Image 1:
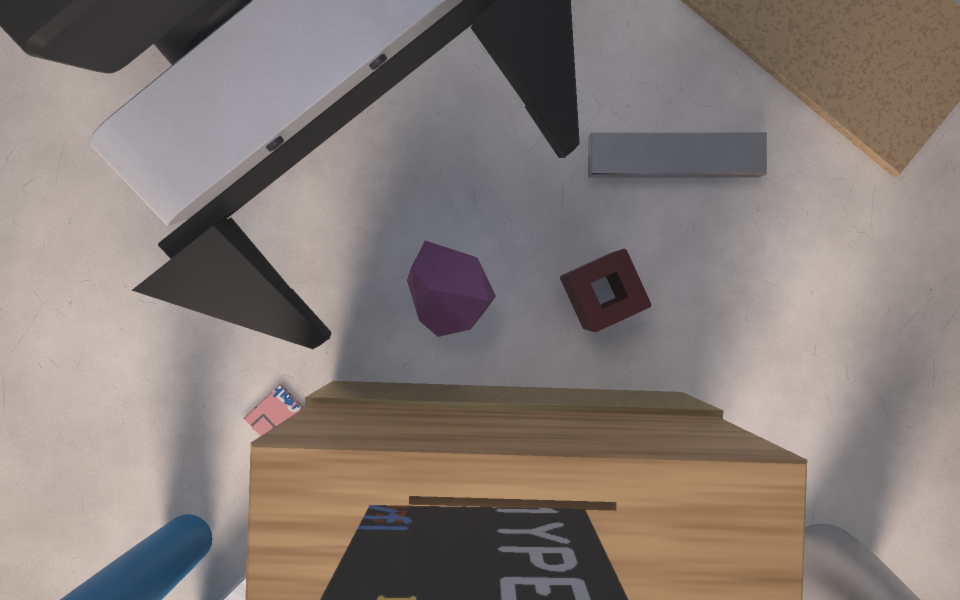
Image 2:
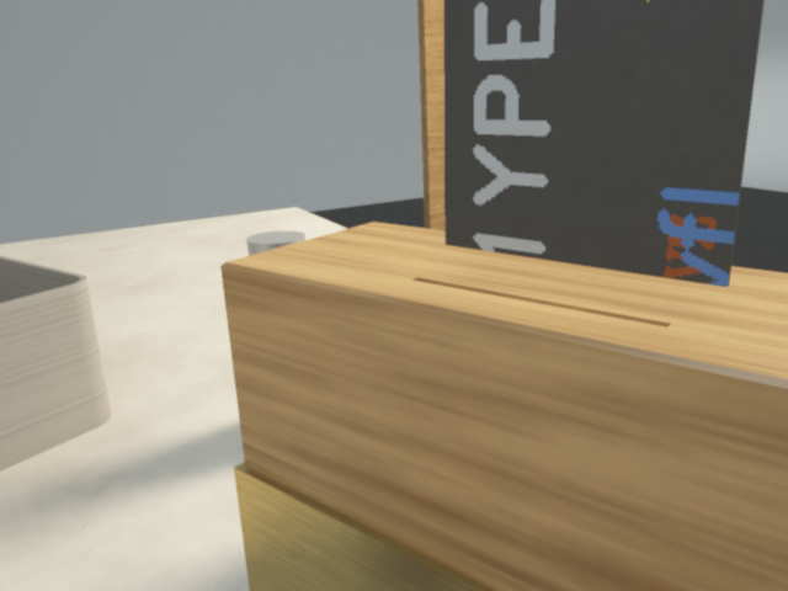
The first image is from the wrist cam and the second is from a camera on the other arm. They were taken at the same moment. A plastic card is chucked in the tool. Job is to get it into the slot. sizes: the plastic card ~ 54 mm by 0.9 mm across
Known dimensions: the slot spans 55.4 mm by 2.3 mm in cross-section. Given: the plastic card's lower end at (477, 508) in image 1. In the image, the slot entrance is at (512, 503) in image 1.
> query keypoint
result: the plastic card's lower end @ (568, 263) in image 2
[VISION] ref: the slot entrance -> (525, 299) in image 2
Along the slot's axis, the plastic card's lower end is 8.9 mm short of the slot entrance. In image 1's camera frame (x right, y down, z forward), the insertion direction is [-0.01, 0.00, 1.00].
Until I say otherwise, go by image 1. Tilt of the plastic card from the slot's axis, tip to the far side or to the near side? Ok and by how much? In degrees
1 deg to the near side
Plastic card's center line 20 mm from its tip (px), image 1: (476, 543)
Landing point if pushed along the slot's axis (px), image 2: (567, 309)
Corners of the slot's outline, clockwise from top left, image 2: (411, 280), (417, 277), (671, 323), (666, 327)
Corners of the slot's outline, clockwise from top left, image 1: (409, 495), (616, 502), (616, 510), (408, 504)
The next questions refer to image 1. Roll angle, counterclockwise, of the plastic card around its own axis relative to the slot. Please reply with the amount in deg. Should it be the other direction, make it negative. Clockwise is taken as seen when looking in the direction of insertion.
1
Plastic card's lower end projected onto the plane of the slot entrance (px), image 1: (477, 496)
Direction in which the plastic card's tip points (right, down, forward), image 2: [0.03, 0.95, 0.30]
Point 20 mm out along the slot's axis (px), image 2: (527, 197)
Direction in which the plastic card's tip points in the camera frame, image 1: [0.00, -0.01, 1.00]
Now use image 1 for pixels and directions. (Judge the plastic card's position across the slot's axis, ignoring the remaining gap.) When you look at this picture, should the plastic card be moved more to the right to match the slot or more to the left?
right
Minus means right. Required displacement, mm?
-9.3 mm
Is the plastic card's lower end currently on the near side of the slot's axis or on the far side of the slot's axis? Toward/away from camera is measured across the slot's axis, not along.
Near side
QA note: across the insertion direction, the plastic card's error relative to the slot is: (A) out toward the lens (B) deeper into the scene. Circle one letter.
A
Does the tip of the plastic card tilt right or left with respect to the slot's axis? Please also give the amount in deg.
1 deg right
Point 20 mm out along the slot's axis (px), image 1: (518, 533)
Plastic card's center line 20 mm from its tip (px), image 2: (574, 151)
